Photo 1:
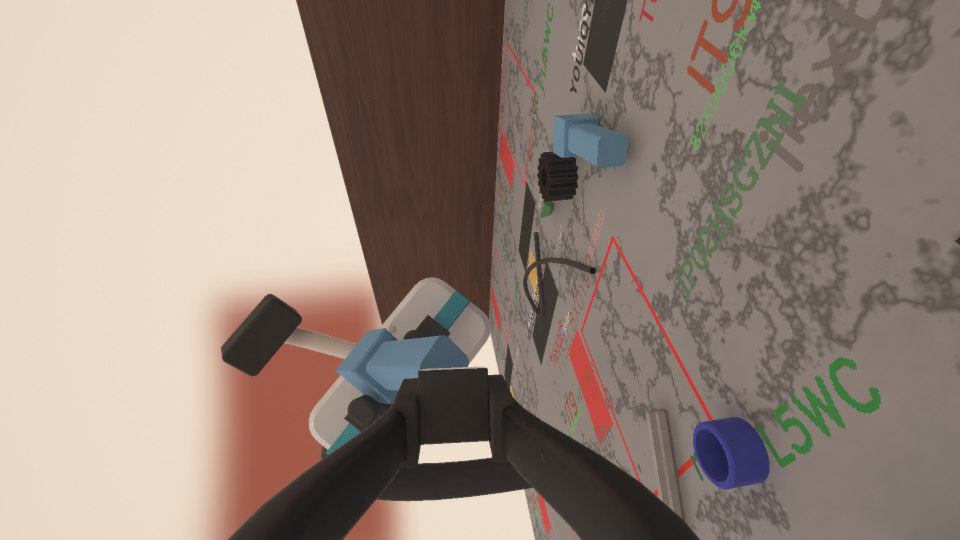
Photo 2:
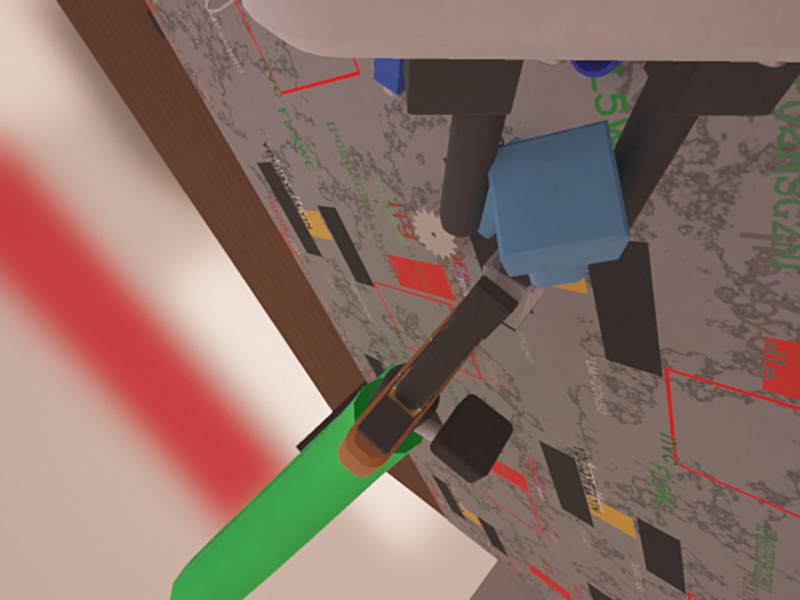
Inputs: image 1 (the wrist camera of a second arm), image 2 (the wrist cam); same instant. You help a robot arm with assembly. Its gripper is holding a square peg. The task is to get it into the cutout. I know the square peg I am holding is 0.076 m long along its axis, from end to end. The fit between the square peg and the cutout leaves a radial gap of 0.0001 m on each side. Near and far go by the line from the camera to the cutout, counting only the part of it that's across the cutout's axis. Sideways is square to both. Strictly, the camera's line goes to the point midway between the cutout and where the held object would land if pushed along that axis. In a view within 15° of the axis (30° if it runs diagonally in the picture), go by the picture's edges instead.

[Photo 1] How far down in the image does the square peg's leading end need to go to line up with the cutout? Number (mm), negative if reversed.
12

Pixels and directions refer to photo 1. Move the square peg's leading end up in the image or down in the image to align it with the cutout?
Down

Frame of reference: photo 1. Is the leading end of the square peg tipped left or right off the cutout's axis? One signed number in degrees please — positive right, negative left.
34

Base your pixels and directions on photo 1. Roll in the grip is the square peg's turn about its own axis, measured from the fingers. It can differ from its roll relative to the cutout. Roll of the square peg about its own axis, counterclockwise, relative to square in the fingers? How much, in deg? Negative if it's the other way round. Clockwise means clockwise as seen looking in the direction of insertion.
5

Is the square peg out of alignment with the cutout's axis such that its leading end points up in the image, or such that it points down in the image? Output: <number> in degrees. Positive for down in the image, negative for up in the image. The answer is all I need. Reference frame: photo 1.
-1

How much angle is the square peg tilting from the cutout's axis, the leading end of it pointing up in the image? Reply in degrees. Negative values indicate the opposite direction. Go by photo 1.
1
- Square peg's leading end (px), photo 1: [445, 364]
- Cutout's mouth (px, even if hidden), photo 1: [453, 397]
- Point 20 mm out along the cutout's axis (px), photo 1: [453, 393]
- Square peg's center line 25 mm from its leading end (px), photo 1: [415, 365]
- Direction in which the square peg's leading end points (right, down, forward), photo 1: [0.61, -0.18, -0.77]
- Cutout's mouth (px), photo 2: [521, 262]
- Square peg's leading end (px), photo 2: [554, 259]
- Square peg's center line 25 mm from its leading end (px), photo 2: [554, 243]
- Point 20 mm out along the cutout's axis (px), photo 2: [534, 227]
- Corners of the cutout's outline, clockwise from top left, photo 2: [512, 237], [553, 260], [530, 289], [487, 265]
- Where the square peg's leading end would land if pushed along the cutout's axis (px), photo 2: [544, 282]
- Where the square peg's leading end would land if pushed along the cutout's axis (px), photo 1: [444, 365]

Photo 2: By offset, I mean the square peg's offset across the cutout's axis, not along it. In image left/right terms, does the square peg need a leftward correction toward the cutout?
Yes

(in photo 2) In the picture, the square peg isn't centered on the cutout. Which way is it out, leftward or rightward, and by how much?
Rightward, 11 mm
